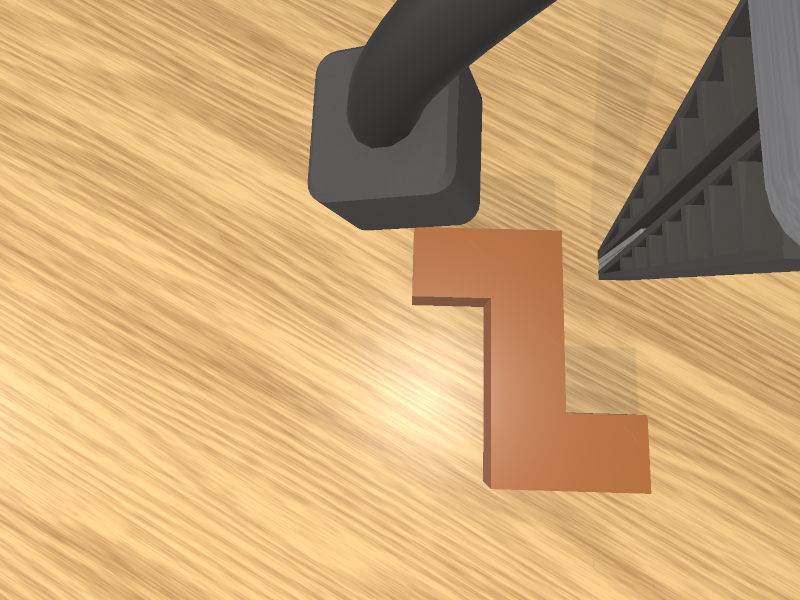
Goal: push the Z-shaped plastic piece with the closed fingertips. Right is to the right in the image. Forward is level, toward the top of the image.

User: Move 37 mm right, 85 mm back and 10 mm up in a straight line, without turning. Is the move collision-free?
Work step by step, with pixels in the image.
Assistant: Path of the gripper's tip: (611, 265) to (747, 500)
Height above the table: 16 mm to 25 mm
Nothing is in the way.
Answer: Yes
